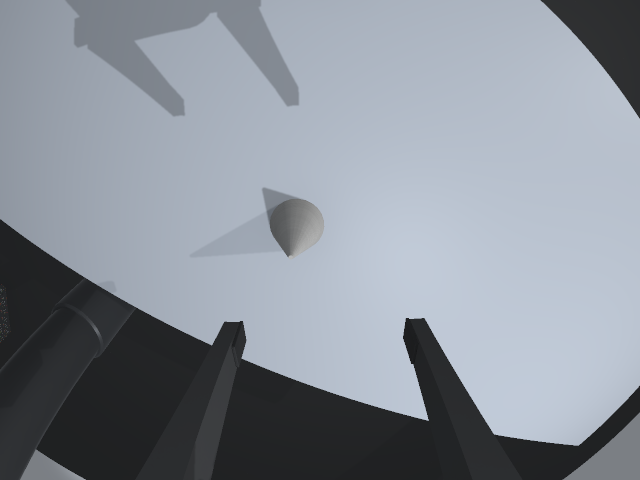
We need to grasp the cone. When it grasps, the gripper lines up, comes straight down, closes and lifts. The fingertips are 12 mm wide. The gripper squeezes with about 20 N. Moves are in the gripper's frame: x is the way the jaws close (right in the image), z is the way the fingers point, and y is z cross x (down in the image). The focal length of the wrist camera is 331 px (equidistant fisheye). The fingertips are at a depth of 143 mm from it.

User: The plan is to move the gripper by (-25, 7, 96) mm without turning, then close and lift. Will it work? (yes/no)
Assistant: no

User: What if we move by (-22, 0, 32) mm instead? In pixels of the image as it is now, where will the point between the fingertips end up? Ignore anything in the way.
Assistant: (282, 293)

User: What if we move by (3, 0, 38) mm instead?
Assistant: (329, 287)

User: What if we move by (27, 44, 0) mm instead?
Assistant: (377, 392)

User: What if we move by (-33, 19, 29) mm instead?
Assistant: (264, 324)

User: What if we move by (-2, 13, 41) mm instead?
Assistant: (321, 304)

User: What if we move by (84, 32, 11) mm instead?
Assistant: (473, 353)

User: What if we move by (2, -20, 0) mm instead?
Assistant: (329, 293)

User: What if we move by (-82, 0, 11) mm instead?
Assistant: (164, 313)
